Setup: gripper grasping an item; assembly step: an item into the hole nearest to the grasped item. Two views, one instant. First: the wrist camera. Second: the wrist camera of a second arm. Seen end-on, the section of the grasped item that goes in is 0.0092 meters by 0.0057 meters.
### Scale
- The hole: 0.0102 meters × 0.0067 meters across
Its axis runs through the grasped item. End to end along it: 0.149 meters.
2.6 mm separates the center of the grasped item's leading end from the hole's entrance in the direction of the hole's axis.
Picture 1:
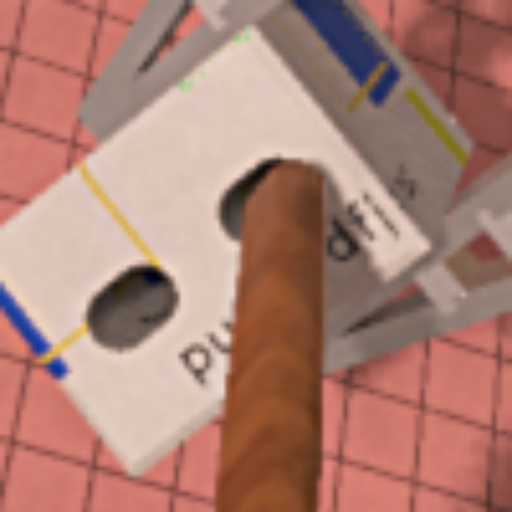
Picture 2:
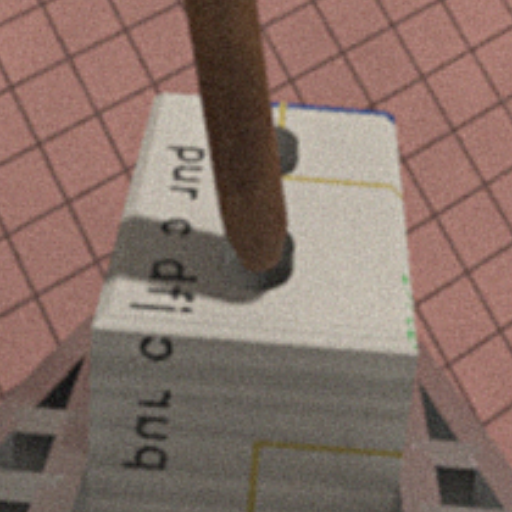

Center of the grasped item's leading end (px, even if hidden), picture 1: (284, 187)
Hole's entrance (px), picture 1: (265, 202)
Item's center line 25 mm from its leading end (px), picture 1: (279, 284)
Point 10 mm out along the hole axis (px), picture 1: (248, 222)
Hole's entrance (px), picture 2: (257, 254)
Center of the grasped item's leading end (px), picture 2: (258, 252)
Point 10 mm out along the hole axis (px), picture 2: (265, 162)
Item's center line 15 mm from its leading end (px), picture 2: (236, 106)
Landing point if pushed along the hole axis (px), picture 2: (256, 275)
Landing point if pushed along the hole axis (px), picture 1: (288, 182)
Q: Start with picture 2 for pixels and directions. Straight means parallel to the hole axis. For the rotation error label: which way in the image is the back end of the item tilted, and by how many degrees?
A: Left, 11°
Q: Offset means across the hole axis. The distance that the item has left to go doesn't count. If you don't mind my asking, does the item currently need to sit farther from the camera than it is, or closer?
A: farther
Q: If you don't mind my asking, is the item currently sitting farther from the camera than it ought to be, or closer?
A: closer
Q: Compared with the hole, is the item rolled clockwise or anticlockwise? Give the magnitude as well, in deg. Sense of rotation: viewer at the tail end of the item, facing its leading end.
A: 13° anticlockwise
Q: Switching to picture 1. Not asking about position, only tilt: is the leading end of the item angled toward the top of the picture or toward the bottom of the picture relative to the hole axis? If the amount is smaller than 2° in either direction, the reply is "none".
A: Up
